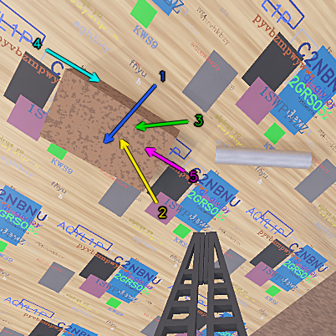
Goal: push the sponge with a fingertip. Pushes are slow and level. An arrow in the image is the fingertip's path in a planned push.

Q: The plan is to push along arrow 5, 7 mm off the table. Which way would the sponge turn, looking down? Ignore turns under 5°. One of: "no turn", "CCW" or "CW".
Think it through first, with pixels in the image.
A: The push goes from (183, 170) to (146, 149).
In the image, it goes mostly left.
The center of mass is at (113, 132).
The push's line passes through the center of mass.
Pushing left, through the center of mass, slides it with almost no turn.
Answer: no turn
